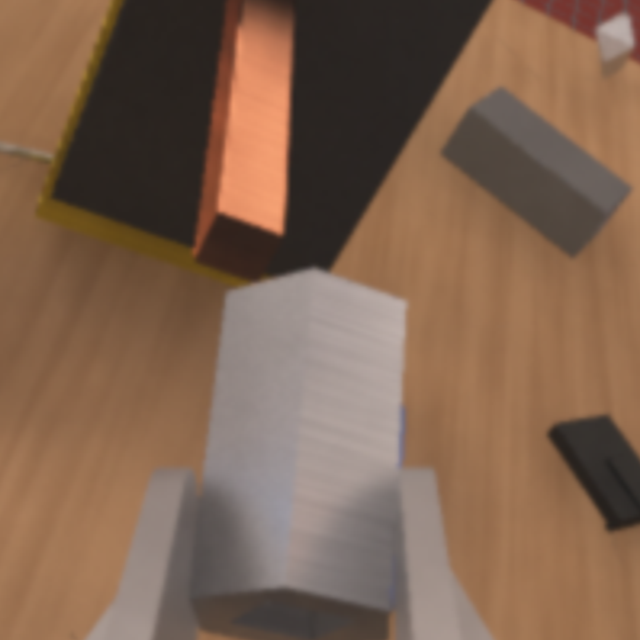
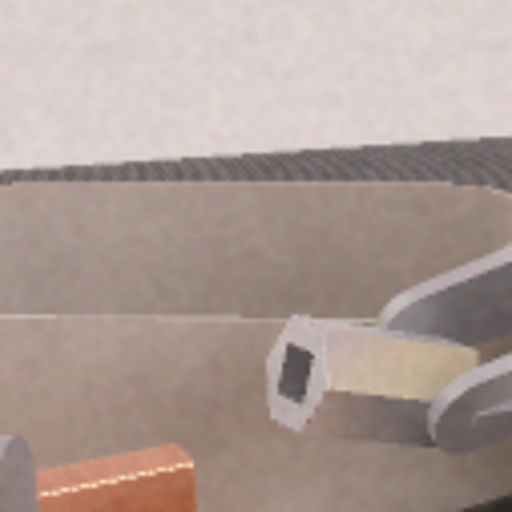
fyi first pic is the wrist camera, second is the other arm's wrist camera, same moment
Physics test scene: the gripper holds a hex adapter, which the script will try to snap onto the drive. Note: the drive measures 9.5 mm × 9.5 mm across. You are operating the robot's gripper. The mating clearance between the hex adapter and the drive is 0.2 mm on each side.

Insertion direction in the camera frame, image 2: [-0.90, 0.16, -0.40]
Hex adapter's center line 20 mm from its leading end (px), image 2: (383, 384)
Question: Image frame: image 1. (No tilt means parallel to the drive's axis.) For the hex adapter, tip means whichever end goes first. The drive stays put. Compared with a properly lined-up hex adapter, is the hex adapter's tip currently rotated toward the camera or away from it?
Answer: The tip is rotated 18° toward the camera.
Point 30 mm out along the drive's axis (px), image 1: (223, 411)
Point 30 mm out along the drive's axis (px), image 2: (340, 443)
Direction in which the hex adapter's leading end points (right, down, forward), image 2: [-0.84, -0.11, -0.54]
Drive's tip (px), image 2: (186, 476)
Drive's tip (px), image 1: (238, 248)
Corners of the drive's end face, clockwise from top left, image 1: (217, 210), (284, 235), (257, 284), (192, 261)
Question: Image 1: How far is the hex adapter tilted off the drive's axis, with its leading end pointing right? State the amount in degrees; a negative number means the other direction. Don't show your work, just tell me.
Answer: 2
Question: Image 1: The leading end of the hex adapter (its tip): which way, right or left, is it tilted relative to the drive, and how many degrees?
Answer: Right, 2°
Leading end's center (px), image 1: (318, 320)
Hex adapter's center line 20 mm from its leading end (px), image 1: (303, 481)
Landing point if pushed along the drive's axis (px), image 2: (170, 397)
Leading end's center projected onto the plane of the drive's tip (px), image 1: (320, 195)
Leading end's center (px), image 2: (295, 373)
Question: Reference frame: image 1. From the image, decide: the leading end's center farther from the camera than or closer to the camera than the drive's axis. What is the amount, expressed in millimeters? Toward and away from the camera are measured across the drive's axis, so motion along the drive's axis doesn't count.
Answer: 9.7 mm closer
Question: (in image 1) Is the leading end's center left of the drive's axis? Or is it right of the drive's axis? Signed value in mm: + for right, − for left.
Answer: 10.3
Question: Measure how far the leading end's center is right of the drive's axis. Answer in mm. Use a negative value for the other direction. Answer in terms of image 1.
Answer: 10.3
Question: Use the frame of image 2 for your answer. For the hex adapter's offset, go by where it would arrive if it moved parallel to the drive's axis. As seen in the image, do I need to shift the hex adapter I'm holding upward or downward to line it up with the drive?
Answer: downward
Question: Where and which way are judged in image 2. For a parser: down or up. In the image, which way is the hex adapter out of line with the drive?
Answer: up
